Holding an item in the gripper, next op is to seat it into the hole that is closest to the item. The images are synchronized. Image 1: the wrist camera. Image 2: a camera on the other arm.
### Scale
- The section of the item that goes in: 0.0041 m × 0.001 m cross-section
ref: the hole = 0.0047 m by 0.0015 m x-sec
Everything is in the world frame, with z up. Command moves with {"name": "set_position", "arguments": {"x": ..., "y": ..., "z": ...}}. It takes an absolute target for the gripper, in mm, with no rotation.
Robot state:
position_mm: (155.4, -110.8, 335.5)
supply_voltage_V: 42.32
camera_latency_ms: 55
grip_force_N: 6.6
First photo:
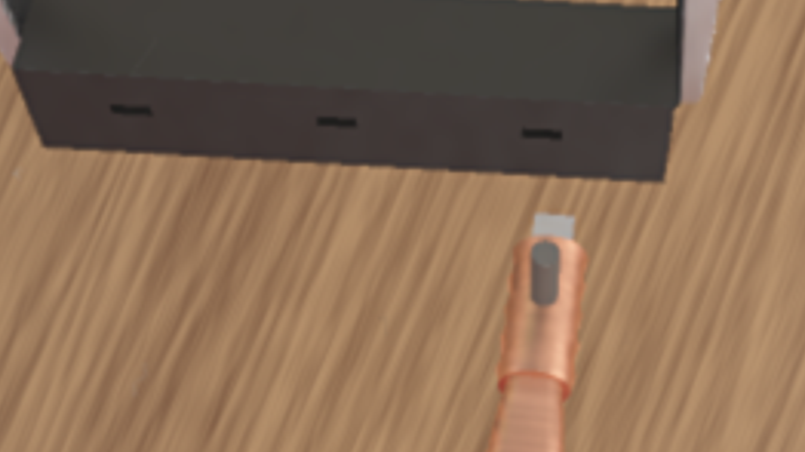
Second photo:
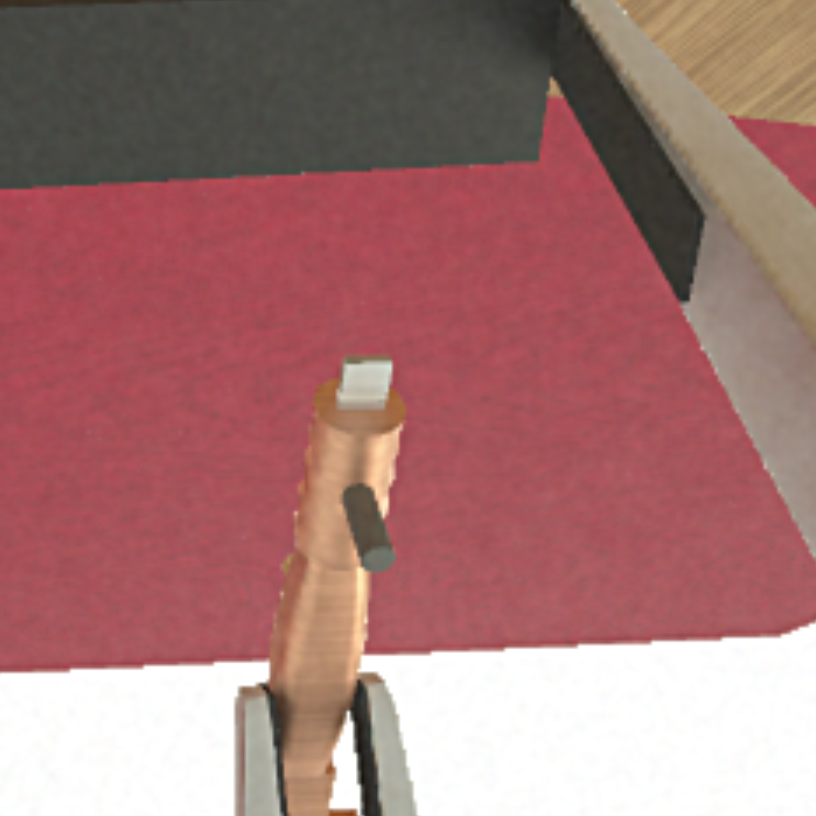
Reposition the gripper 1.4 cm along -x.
{"name": "set_position", "arguments": {"x": 141.4, "y": -110.8, "z": 335.5}}
